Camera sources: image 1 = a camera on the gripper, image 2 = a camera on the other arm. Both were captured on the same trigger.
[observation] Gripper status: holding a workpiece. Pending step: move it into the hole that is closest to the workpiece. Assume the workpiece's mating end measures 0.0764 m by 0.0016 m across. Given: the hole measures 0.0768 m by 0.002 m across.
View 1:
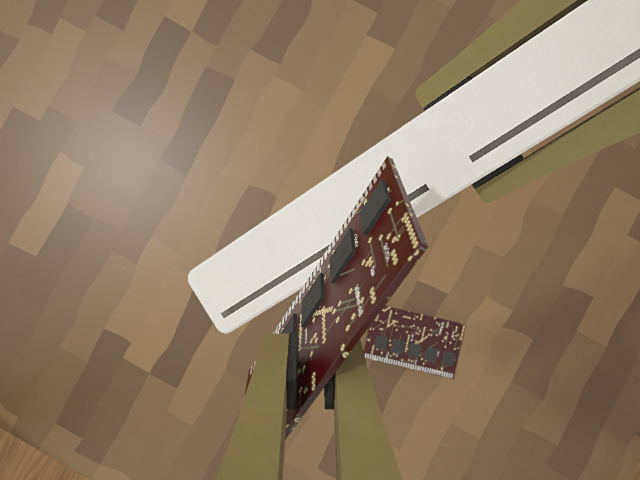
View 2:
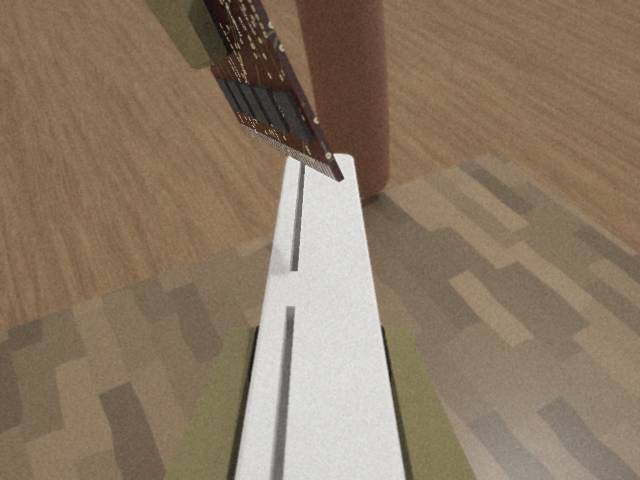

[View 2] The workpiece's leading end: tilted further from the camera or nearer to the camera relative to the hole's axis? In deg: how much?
1 degree further

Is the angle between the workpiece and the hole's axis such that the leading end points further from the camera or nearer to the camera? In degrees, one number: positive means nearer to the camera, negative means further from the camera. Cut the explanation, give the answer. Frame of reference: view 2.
-1

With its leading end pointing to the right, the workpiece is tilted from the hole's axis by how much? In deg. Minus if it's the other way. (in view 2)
25

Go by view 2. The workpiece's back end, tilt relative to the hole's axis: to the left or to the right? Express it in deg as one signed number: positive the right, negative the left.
-25

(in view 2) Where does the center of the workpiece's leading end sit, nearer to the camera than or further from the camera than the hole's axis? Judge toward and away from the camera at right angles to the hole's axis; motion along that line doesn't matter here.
Nearer

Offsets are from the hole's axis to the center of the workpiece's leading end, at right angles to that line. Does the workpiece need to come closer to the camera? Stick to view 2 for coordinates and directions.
No.

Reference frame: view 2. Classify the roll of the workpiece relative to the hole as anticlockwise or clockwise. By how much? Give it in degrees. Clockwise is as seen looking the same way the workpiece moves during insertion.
25 degrees anticlockwise

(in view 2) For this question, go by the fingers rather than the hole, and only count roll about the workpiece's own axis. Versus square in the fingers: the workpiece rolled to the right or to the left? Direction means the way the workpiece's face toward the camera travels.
Left
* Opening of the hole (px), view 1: (317, 256)
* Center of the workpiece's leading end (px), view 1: (313, 275)
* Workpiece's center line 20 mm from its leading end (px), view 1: (312, 319)
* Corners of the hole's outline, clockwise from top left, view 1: (223, 311), (421, 185), (425, 192), (226, 316)
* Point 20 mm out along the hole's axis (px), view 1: (296, 268)
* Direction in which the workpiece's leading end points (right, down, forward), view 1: [-0.01, -0.46, 0.89]
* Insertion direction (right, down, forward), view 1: [0.27, -0.14, 0.95]
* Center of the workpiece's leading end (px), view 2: (283, 150)
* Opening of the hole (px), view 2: (299, 202)
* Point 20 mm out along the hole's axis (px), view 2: (297, 135)
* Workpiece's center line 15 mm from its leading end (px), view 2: (258, 101)
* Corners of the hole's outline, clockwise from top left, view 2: (300, 158), (305, 158), (298, 268), (289, 268)
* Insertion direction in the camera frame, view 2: [0.00, 0.88, 0.48]
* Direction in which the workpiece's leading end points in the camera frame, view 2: [0.42, 0.78, 0.47]
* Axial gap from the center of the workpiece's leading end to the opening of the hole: 16 mm
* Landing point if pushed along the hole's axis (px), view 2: (285, 204)
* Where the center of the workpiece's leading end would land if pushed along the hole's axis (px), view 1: (328, 264)

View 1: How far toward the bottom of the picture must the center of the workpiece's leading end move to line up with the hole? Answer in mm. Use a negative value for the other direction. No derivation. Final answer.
-2

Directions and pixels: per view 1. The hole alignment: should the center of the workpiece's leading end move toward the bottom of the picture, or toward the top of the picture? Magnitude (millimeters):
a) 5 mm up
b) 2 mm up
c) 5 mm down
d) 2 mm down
b
